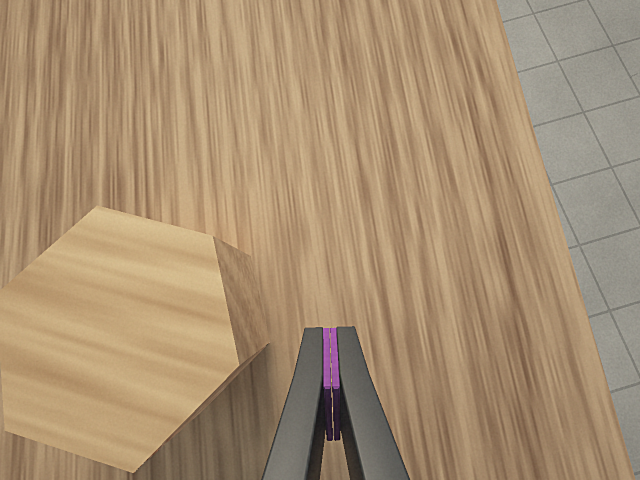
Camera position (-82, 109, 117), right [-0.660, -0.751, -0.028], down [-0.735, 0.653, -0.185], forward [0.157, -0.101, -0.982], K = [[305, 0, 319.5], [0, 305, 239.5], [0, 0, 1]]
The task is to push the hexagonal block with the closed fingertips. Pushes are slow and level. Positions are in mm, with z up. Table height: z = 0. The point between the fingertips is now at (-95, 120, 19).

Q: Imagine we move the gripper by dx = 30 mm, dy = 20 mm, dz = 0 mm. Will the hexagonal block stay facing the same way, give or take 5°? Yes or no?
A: Yes
